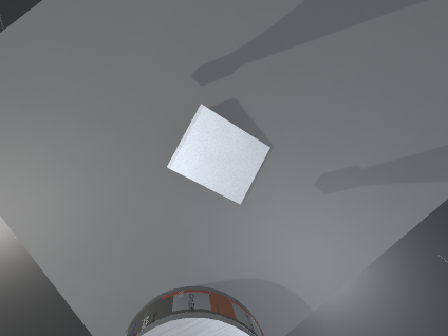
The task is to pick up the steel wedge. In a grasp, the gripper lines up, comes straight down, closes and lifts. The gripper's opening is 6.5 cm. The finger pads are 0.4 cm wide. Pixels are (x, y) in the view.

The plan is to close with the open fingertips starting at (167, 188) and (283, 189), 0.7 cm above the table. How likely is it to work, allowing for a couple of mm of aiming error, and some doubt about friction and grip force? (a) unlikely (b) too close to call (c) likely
a
